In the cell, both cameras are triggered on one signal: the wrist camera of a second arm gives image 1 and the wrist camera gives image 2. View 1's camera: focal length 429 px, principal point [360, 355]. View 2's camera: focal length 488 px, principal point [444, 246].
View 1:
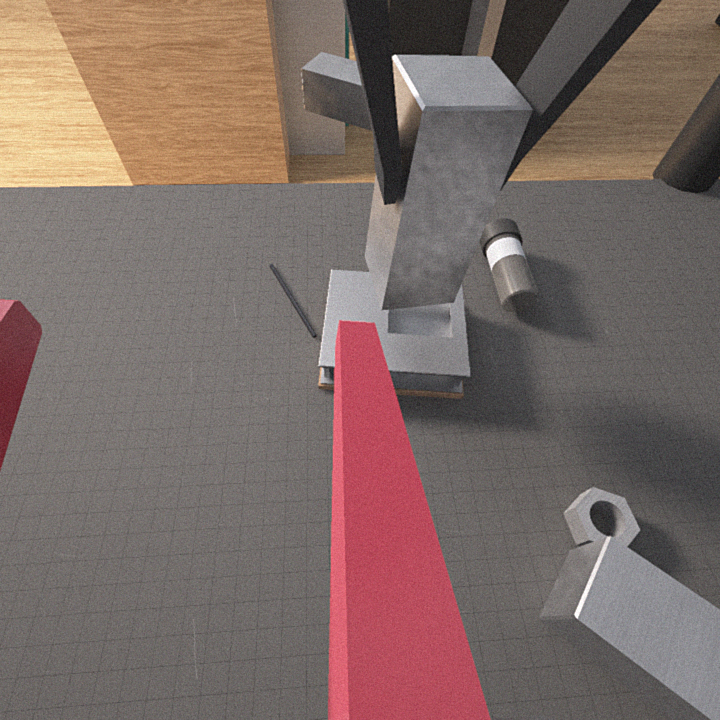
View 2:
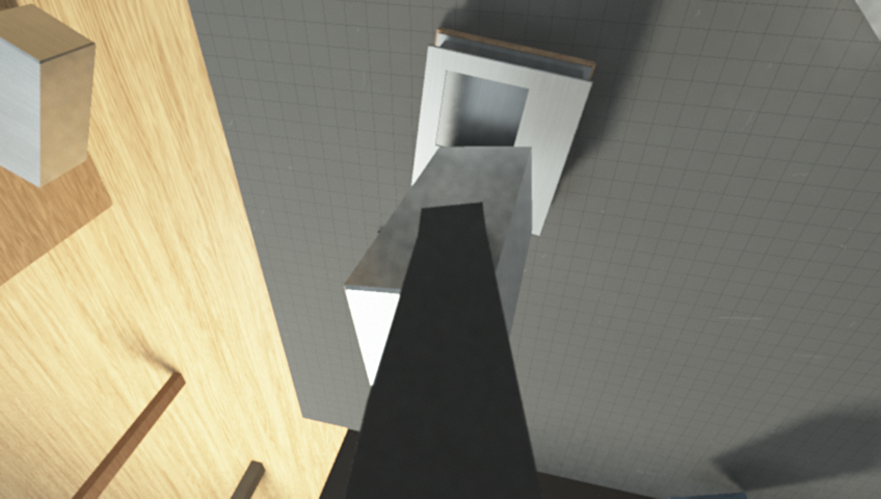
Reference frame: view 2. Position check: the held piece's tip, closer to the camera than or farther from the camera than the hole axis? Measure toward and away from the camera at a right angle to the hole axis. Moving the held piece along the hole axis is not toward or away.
Farther
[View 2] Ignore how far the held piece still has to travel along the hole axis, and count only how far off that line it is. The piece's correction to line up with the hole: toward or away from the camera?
Toward
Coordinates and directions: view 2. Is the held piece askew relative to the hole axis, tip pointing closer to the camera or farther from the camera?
Farther
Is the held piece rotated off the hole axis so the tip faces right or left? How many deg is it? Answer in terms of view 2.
3° right
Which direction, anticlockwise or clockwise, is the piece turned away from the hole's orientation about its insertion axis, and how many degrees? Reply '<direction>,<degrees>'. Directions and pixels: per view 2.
anticlockwise,15
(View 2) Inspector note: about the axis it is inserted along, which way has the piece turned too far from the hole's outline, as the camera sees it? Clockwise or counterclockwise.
counterclockwise
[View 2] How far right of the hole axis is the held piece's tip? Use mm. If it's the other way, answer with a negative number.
13
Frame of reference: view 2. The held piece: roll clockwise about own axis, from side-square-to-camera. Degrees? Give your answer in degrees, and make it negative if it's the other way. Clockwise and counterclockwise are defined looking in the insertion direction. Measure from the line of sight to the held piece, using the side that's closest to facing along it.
-23
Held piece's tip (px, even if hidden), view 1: [407, 280]
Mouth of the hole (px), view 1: [419, 309]
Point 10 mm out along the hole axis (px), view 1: [422, 298]
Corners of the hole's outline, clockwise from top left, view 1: [389, 284], [449, 288], [452, 337], [387, 333]
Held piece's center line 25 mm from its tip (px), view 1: [417, 241]
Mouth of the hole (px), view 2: [479, 118]
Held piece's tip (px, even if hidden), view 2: [487, 188]
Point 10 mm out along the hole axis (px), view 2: [475, 128]
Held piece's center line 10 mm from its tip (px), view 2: [482, 199]
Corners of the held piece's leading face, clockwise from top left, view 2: [442, 148], [529, 148], [530, 226], [450, 223]
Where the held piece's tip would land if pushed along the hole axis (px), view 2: [499, 147]
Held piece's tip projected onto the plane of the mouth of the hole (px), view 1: [399, 324]
